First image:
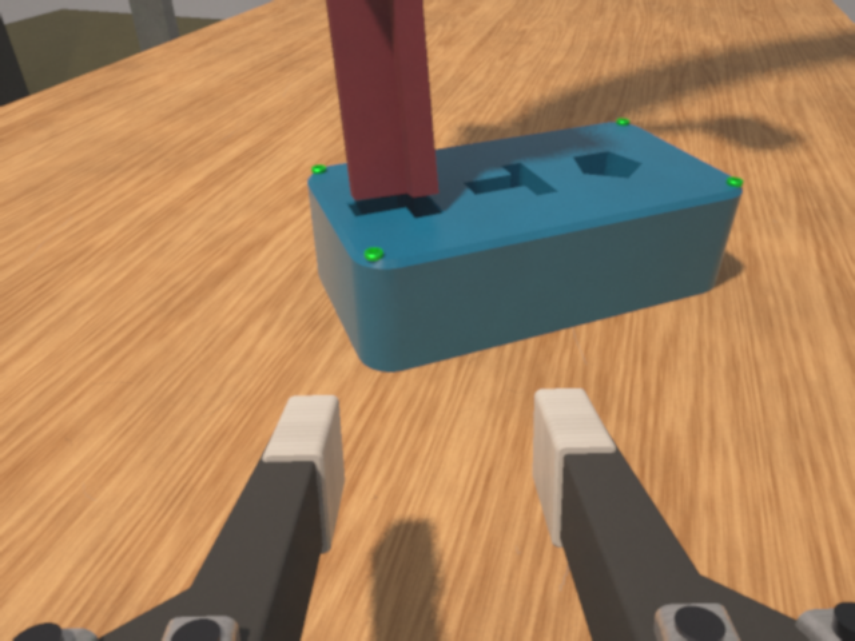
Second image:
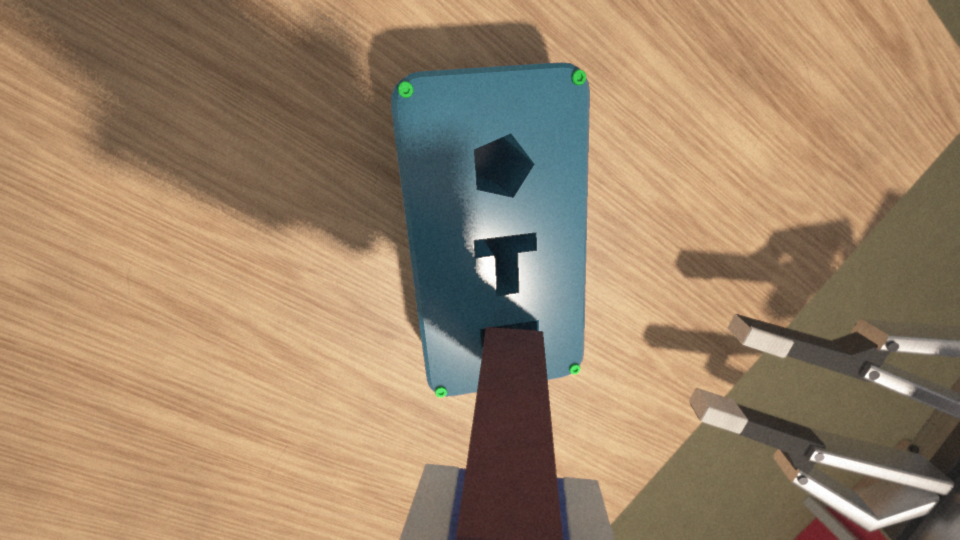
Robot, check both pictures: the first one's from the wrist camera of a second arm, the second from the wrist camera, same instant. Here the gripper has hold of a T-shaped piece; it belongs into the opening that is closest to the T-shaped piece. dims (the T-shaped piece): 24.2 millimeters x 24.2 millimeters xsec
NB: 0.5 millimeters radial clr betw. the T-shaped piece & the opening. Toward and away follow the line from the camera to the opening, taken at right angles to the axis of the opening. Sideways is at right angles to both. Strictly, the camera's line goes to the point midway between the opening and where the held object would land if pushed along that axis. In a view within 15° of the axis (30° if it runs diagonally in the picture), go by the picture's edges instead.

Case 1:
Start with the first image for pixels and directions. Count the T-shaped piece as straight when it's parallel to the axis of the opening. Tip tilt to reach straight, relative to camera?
15° away from the camera.

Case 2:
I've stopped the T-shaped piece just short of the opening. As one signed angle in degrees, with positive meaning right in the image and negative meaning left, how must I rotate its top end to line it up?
4°

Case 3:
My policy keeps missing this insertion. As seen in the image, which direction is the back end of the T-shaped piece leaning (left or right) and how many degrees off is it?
Left, 4 degrees
